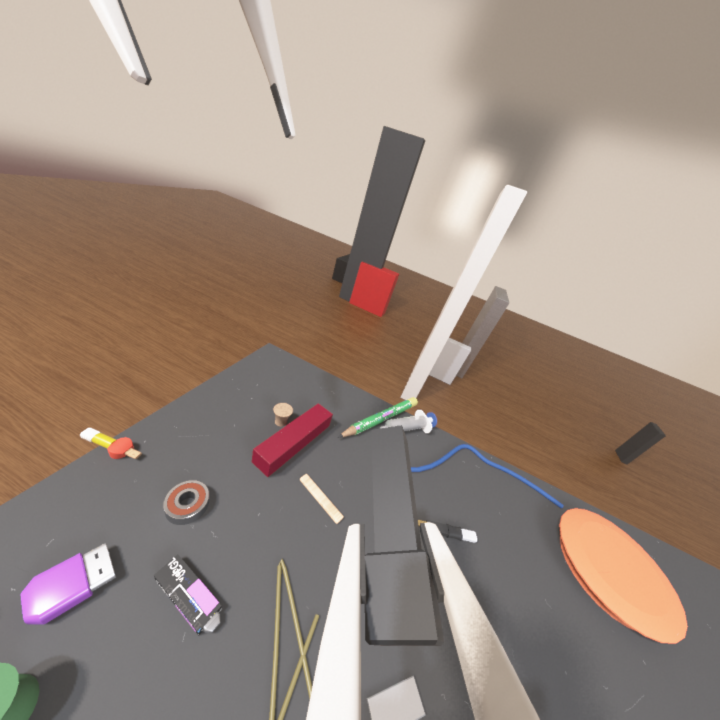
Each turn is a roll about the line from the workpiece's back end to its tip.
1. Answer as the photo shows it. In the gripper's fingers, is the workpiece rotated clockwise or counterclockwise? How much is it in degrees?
Counterclockwise, 16°
